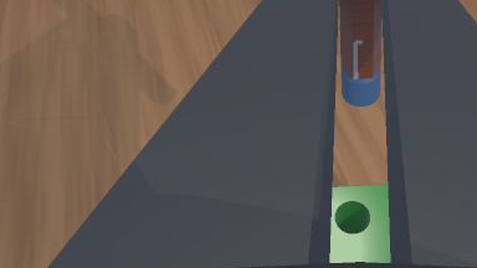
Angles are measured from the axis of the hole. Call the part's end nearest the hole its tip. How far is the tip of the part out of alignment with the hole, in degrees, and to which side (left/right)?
2 degrees, right
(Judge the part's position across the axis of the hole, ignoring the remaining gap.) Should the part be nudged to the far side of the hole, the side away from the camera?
Yes
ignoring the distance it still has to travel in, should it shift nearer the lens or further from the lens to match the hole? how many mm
further from the lens, 2.2 mm
